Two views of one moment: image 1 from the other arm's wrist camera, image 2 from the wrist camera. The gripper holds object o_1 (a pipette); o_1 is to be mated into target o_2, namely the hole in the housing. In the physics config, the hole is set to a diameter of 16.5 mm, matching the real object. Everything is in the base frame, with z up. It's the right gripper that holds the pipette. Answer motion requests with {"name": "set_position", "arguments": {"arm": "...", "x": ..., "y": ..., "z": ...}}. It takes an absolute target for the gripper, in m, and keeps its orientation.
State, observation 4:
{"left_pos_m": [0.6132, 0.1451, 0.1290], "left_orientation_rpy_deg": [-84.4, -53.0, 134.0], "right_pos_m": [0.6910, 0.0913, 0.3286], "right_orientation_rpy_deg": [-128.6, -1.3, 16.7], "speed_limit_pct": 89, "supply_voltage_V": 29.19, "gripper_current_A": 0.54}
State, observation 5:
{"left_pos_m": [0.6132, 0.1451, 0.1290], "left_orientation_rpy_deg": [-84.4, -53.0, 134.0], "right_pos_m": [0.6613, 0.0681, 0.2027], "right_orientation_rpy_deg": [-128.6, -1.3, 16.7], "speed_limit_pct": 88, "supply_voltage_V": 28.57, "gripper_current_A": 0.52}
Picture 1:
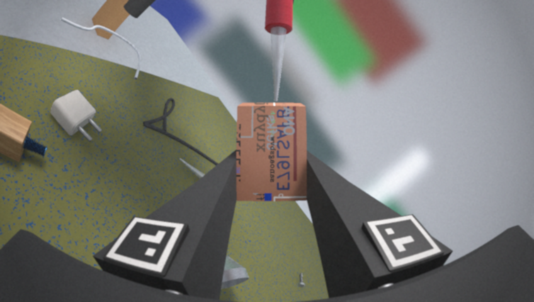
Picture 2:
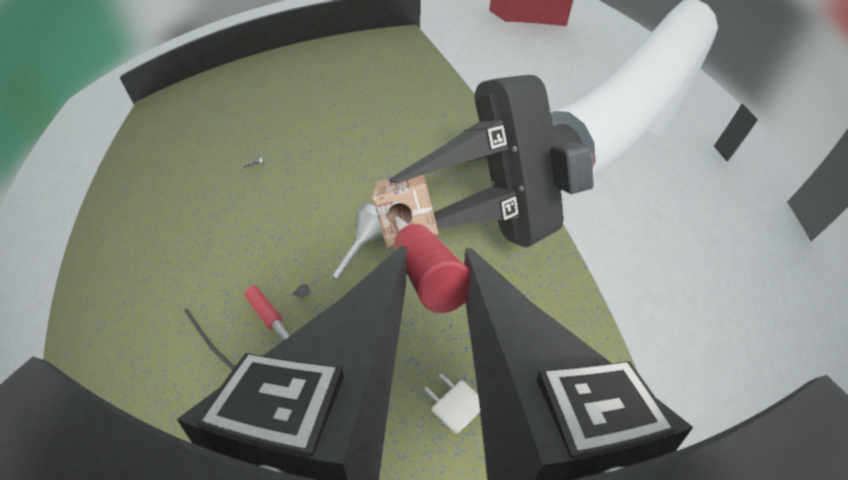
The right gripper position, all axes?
[0.6613, 0.0681, 0.2027]

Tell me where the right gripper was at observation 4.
[0.6910, 0.0913, 0.3286]

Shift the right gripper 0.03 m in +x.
{"name": "set_position", "arguments": {"arm": "right", "x": 0.6913, "y": 0.0681, "z": 0.2027}}
